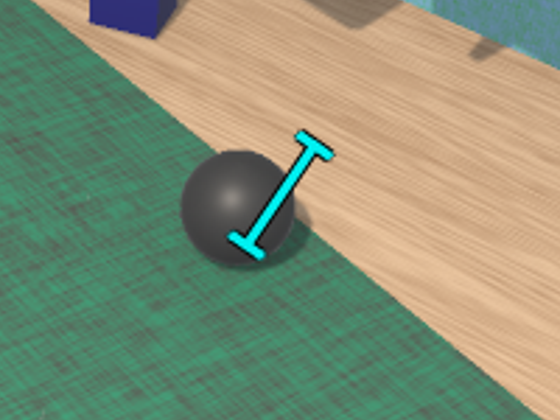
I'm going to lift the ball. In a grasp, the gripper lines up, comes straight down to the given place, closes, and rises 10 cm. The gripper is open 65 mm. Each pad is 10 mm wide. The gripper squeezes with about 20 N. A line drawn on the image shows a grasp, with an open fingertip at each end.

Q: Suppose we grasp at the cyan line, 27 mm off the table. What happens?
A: It slips out of the fingers as they lift.
